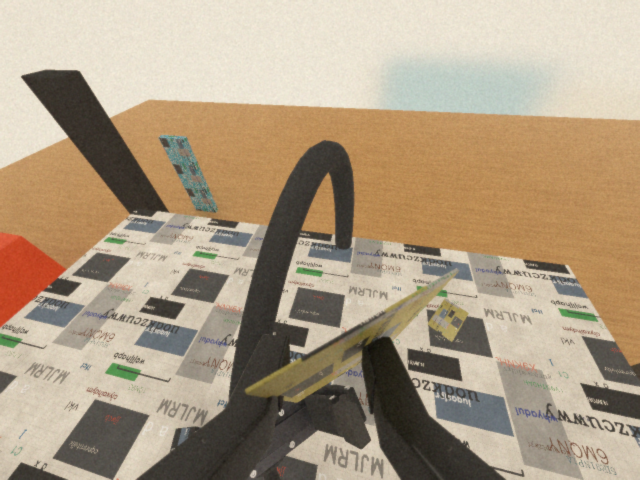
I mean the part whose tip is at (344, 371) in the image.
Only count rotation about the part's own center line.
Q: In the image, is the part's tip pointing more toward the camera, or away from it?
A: Away
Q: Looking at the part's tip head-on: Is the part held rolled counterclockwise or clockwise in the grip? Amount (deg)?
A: Clockwise, 29 deg
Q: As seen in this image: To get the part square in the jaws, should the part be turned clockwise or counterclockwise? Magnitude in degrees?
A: Clockwise, 29 deg
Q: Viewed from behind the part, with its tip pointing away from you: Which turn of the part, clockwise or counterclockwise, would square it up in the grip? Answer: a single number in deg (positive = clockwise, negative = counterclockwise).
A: 29
